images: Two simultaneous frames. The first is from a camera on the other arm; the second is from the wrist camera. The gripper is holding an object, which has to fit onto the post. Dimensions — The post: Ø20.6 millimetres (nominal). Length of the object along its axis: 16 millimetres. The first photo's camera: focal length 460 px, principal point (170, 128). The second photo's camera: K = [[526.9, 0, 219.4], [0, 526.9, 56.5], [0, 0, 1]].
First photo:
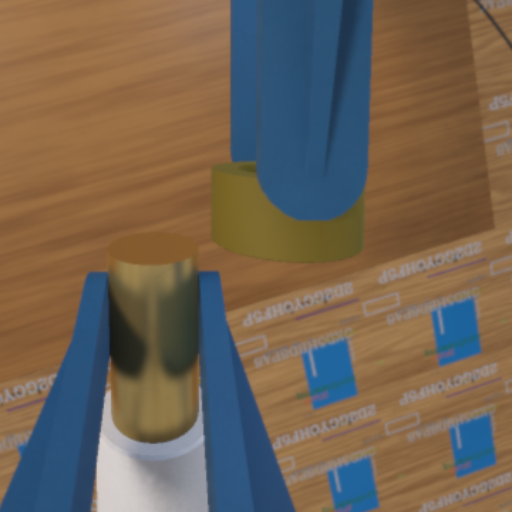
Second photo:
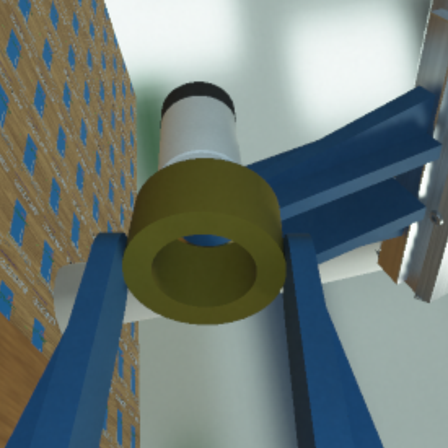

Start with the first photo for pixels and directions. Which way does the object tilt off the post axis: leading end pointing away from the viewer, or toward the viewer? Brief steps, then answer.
Leading end at (284, 239)
10 mm back along its center line: (285, 194)
If it were straight, that would be at (285, 195)
The difference has a component of 0.9 px away from the viewer
At about 1.3 px/mm, that's 0.9 / 1.3 = 0.7 mm
Its tail end leans asin(0.7 / 10) = 4° that way, so its leading end points toward the viewer
Final answer: toward
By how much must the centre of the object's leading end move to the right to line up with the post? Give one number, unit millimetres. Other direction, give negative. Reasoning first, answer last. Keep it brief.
Leading end at (284, 239), post at (153, 247)
Gap along the axis ≈ 1.9 mm
Pushed straight on, it lands at (284, 247)
Its miss has a component of 131.2 px to the right
Scale that way ≈ 4.46 px/mm
Offset = 131.2 / 4.46 = 29.4 mm
Final answer: -29.4
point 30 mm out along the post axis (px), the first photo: (151, 114)
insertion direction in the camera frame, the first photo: [0.01, 0.99, 0.11]
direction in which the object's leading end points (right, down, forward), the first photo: [-0.01, 1.00, 0.04]
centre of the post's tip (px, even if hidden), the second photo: (204, 292)
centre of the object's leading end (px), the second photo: (206, 214)
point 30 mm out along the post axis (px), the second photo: (209, 419)
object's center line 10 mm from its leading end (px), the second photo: (205, 249)
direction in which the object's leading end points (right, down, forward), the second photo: [0.01, -0.47, 0.88]
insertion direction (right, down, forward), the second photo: [-0.06, -0.48, 0.87]
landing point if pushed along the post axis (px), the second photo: (206, 208)
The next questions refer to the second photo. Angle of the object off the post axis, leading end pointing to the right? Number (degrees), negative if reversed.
+4
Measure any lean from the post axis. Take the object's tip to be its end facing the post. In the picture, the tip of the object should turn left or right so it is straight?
left
